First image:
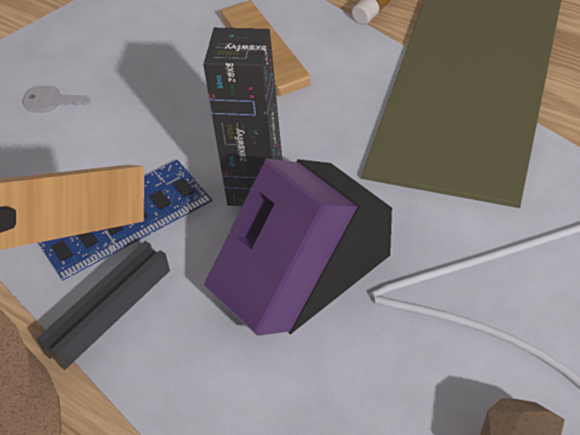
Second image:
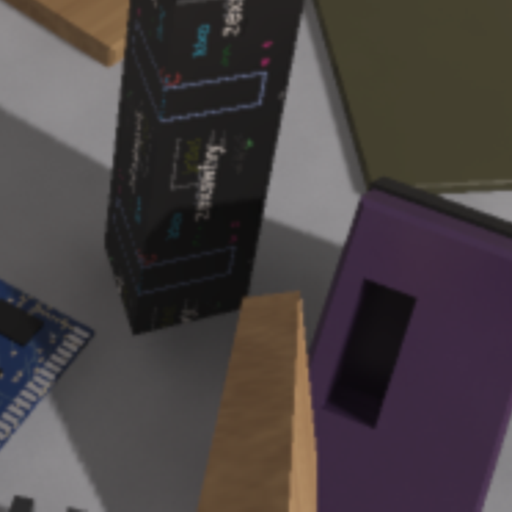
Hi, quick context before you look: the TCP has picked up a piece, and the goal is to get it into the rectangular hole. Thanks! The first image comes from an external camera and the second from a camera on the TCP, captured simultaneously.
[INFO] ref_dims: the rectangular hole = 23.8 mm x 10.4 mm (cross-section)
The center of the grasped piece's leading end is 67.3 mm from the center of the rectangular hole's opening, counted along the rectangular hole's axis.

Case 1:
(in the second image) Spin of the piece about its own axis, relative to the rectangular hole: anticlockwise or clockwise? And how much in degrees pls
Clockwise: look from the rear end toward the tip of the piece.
Anticlockwise, 25 degrees
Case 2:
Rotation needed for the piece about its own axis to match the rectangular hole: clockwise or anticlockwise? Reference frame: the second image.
Clockwise
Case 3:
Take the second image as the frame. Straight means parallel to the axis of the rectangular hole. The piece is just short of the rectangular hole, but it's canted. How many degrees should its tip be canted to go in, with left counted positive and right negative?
-9°
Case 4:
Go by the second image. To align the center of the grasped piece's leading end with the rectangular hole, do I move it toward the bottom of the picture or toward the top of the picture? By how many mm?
Down, 9 mm
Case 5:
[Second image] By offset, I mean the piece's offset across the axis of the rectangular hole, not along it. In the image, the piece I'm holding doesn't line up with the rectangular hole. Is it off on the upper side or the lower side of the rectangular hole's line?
upper
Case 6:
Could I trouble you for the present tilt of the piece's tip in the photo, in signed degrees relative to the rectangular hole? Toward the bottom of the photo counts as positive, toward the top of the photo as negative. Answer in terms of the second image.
-6°
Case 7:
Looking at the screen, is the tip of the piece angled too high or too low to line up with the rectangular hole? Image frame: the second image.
Too high
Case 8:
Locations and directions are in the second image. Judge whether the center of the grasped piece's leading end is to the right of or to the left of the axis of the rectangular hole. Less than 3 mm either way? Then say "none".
Left
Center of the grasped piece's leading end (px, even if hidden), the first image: (138, 192)
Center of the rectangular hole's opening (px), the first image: (255, 220)
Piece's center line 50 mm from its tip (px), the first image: (41, 207)
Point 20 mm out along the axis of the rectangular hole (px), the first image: (224, 219)
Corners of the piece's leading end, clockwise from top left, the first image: (133, 167), (143, 168), (143, 217), (132, 215)
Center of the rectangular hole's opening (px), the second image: (369, 352)
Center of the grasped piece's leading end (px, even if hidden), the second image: (279, 372)
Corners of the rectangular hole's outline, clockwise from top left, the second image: (363, 277), (417, 297), (374, 429), (320, 408)
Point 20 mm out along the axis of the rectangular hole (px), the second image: (355, 374)
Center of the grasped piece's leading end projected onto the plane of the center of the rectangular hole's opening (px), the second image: (345, 301)
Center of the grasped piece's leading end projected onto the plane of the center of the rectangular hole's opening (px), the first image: (251, 198)
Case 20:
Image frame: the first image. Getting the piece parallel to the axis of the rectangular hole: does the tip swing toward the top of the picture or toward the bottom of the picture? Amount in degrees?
Down, 8 degrees
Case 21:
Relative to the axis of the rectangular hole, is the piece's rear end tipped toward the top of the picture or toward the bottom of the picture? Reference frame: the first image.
Down
